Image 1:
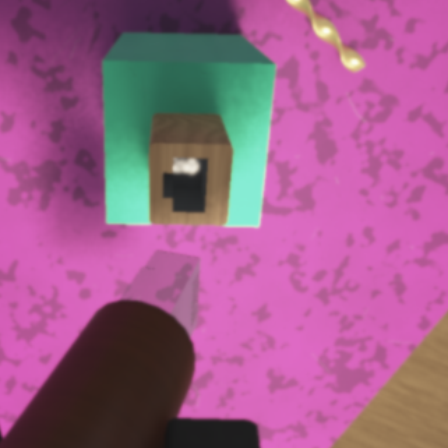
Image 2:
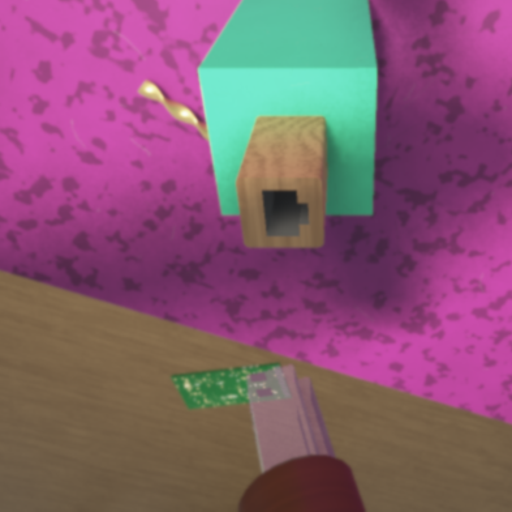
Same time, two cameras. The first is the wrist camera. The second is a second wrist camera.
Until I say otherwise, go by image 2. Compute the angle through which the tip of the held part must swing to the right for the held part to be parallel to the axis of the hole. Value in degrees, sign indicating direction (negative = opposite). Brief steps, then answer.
Tip at (272, 397)
10 mm back along its center line: (287, 459)
If it were straight, that would be at (263, 466)
The difference has a component of 22.5 px to the right
At about 7.8 px/mm, that's 22.5 / 7.8 = 2.9 mm
Its tail end leans asin(2.9 / 10) = 17° that way, so its tip points to the left
=> +17
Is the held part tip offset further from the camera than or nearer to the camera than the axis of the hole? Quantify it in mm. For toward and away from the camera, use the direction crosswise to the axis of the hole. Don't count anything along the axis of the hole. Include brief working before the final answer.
Image 2: tip at (272, 397), hole at (281, 214)
Image 1: tip at (177, 286), hole at (189, 185)
Let g be the gap along the axis, d the offset away from image 2's camera, and s the offset to the right in image 2
s ≈ 3.3 mm
In image 2 it looks 26.2 mm out along the axis: 0.6 g + 0.8 d - 0.02 s = 26.2
In image 1 it looks 14.4 mm out along the axis: 0.33 g - 0.89 d - 0.3 s = 14.4
Solving: g = 44.7 mm, d = -0.7 mm
=> Nearer, 0.7 mm
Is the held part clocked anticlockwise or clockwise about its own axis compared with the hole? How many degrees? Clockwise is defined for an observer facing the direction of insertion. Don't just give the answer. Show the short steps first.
Across its tip, its midline runs from (242, 405) to (302, 389)
Matched to the hole, that would run from (242, 405) to (302, 389)
So it's rolled about 0°
=> 0°
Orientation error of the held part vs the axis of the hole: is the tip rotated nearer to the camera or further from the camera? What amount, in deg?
Further, 8°
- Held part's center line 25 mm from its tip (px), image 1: (111, 404)
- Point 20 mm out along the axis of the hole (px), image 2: (270, 279)
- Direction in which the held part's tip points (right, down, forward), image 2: [-0.31, -0.46, 0.83]
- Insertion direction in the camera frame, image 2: [0.00, -0.55, 0.84]
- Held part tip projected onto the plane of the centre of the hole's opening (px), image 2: (296, 214)
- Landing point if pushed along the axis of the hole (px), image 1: (174, 185)
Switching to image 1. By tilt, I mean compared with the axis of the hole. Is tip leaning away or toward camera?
toward
